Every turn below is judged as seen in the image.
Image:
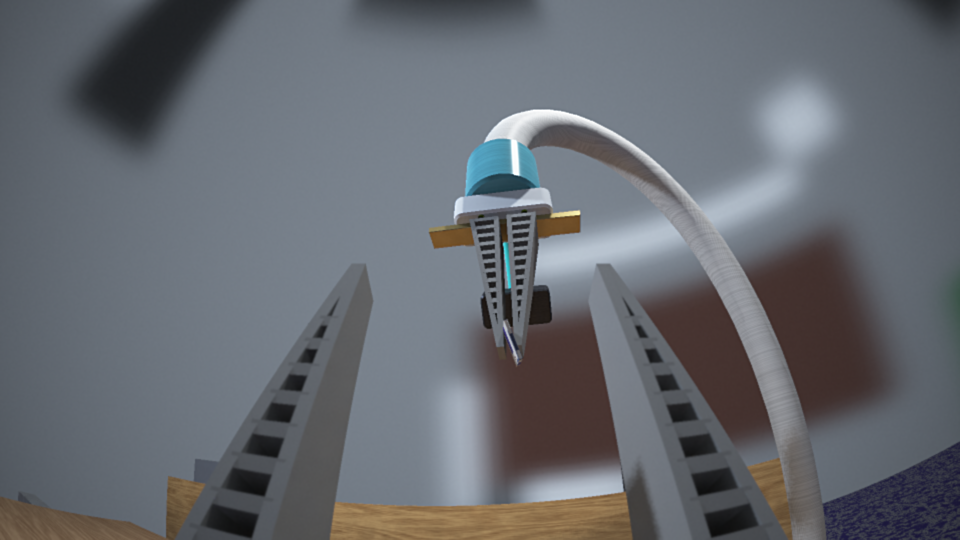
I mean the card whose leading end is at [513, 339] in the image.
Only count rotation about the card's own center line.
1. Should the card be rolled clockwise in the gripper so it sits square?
yes

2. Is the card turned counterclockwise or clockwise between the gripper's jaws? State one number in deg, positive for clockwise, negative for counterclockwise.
-17
